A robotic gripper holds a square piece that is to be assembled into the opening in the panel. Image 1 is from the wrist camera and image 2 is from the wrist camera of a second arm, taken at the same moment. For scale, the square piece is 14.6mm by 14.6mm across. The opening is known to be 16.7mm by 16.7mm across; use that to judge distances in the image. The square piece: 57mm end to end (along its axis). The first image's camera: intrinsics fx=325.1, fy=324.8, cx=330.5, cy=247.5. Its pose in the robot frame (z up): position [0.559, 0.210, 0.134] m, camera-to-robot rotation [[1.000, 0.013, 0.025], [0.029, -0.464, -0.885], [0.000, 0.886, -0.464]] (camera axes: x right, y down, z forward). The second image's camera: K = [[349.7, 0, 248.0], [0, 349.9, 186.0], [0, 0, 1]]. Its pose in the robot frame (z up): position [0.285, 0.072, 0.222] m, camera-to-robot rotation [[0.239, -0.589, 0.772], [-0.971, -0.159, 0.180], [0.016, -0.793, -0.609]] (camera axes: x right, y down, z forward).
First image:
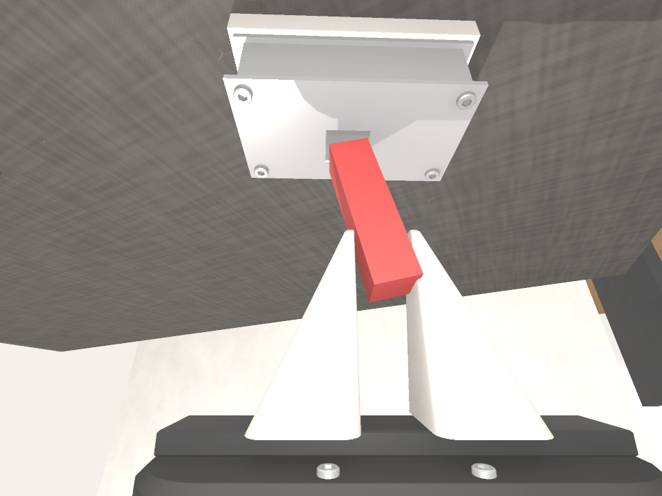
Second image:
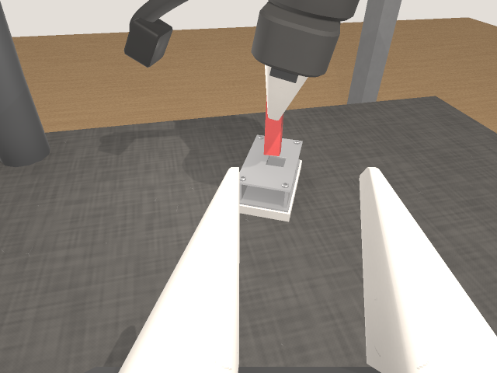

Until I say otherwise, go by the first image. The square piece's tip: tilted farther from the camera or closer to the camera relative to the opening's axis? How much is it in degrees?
farther, 1 degree
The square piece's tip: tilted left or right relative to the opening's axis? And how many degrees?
left, 13 degrees
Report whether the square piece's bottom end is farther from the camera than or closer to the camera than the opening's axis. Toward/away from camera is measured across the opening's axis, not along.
closer
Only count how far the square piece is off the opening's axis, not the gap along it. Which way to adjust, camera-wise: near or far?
Far.
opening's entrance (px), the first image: [346, 147]
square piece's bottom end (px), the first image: [347, 155]
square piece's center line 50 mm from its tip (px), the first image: [387, 268]
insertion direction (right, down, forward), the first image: [0.00, -0.89, 0.46]
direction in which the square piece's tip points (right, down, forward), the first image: [-0.22, -0.85, 0.48]
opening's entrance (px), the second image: [276, 160]
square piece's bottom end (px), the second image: [272, 153]
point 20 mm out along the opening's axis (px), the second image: [277, 143]
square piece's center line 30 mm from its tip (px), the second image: [274, 122]
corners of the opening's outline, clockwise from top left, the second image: [269, 155], [286, 157], [283, 166], [266, 164]
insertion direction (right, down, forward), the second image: [-0.02, 0.79, 0.61]
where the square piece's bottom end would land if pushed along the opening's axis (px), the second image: [272, 160]
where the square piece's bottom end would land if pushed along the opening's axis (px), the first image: [347, 139]
